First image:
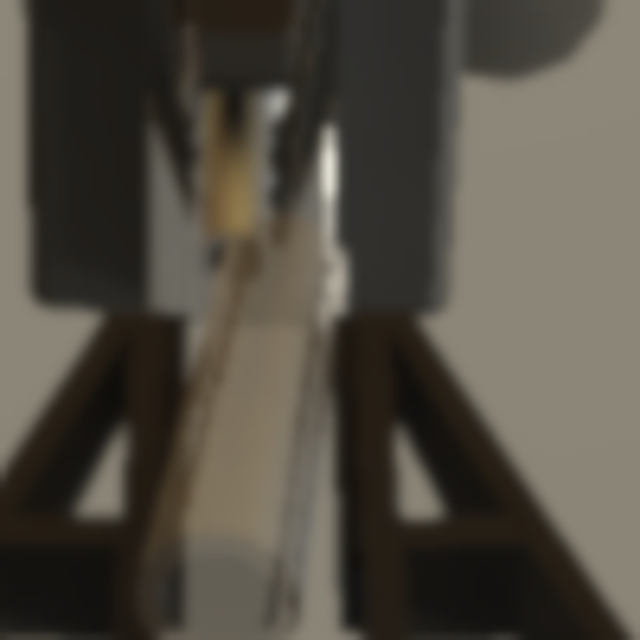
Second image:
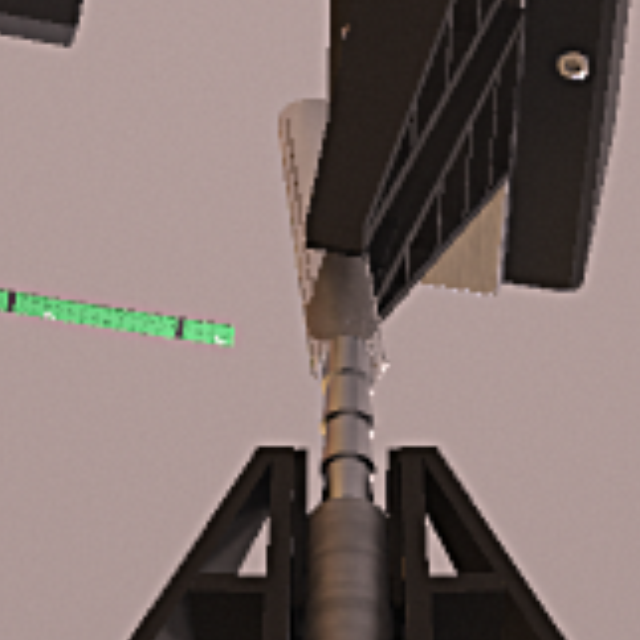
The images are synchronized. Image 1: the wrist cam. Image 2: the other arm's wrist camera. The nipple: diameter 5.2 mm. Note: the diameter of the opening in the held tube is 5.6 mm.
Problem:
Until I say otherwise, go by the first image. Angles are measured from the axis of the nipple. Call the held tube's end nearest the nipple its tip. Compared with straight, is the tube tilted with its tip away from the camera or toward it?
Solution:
It's tilted with its tip away from the camera.

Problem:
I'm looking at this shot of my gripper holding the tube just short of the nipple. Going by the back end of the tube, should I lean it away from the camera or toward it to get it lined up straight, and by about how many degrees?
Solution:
Away from the camera, 7°

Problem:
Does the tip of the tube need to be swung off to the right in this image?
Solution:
No.

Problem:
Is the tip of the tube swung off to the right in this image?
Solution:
Yes.

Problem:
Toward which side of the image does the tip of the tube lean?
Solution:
Right

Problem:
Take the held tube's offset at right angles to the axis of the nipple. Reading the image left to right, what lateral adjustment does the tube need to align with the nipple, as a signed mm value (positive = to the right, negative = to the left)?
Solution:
-3.3 mm

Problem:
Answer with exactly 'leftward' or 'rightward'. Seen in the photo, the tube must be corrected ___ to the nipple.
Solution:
leftward
